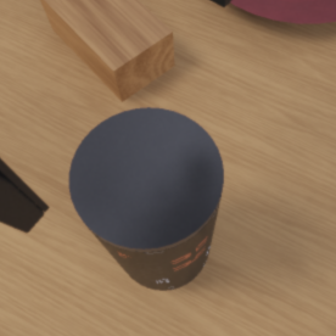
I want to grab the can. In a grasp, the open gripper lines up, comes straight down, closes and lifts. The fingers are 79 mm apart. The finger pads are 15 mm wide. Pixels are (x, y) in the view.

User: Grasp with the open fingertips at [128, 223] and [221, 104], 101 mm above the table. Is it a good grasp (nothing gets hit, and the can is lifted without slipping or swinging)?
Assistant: No.
